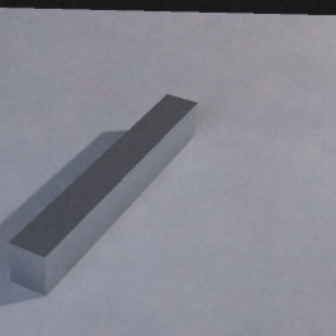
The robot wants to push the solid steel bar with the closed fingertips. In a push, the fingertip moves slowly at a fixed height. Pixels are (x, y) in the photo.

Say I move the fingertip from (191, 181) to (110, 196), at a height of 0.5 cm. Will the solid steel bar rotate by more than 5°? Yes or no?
No
